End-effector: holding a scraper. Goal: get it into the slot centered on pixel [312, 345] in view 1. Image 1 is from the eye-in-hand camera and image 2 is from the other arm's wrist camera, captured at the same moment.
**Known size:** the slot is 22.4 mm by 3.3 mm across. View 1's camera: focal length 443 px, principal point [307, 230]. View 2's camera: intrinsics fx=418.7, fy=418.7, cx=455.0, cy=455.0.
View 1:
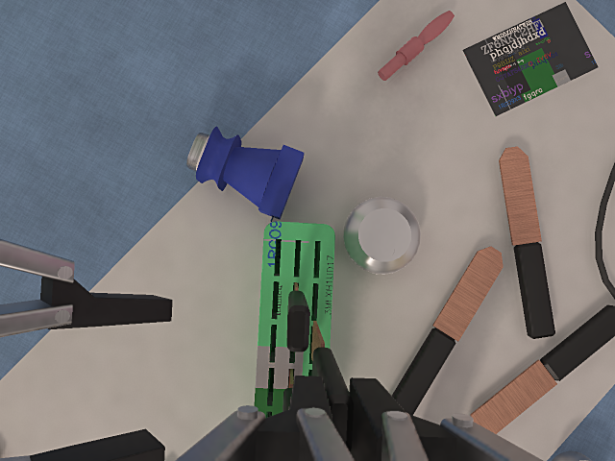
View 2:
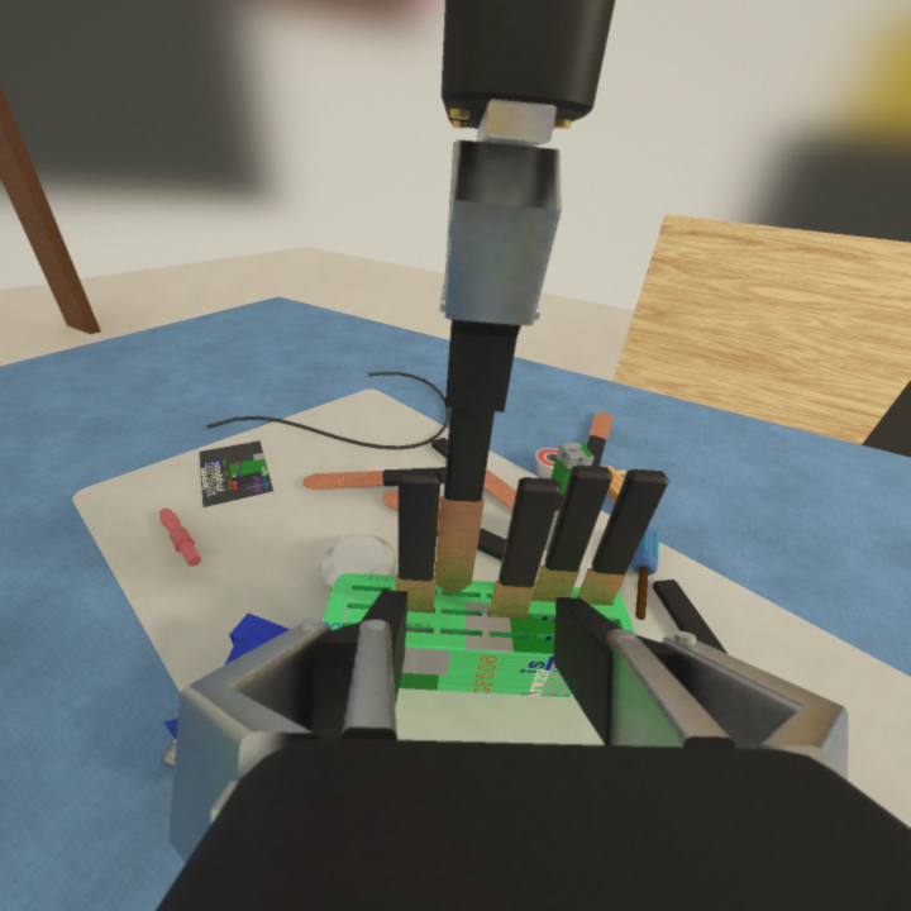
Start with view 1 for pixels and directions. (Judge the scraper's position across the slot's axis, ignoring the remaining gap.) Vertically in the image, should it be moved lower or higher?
Lower
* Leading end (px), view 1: [313, 336]
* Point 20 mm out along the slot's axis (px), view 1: [314, 352]
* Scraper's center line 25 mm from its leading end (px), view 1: [315, 345]
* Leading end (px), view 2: [451, 590]
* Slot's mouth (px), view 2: [461, 594]
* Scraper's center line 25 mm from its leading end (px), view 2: [455, 561]
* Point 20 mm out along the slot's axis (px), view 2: [464, 570]
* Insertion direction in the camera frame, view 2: [-0.08, 0.82, 0.57]
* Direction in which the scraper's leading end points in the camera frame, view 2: [-0.08, 0.82, 0.57]
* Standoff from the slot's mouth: 2.5 mm
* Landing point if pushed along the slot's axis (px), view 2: [451, 593]
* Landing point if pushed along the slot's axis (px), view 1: [312, 335]
